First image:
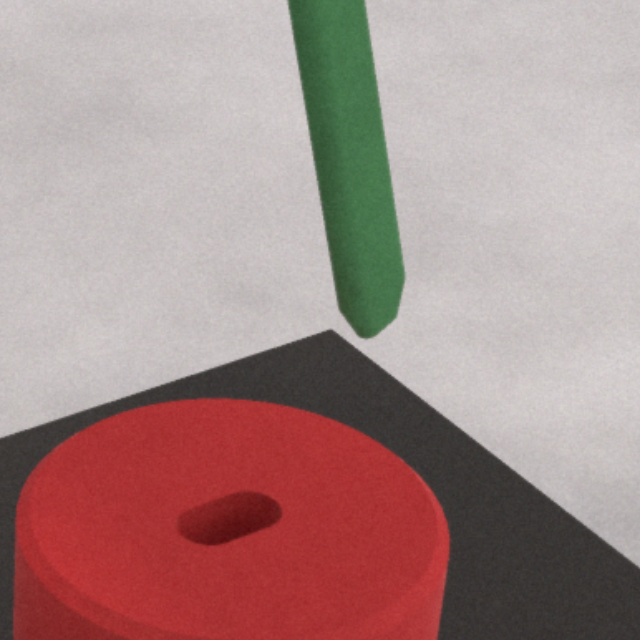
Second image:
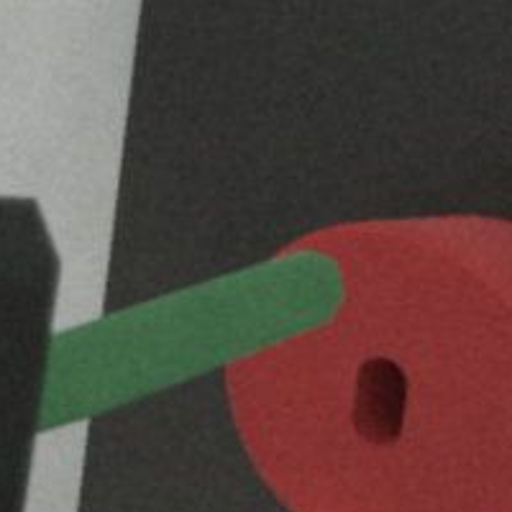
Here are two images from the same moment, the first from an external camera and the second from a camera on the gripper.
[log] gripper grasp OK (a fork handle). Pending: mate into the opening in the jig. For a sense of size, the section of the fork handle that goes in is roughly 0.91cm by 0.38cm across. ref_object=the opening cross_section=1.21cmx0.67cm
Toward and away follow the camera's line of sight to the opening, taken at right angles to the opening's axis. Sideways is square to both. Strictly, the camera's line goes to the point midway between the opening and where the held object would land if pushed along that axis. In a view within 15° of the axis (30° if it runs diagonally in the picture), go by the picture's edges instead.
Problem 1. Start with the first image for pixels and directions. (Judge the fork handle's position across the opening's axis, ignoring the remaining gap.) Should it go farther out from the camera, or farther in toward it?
Farther in toward the camera, 11.5 mm.
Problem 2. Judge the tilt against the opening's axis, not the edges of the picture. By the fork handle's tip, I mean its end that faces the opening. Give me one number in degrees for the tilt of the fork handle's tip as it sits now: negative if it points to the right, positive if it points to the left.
-13°
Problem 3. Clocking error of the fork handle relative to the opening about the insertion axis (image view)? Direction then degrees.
CCW 16 deg
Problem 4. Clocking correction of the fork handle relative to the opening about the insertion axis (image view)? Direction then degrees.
CW 16 deg
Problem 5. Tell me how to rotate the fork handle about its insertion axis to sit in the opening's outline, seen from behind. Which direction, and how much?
Clockwise, 16 degrees
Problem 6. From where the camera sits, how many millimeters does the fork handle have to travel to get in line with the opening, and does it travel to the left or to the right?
13.2 mm, to the left
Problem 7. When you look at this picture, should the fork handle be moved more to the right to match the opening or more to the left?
left
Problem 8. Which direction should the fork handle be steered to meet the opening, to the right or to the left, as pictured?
It should be steered to the left.
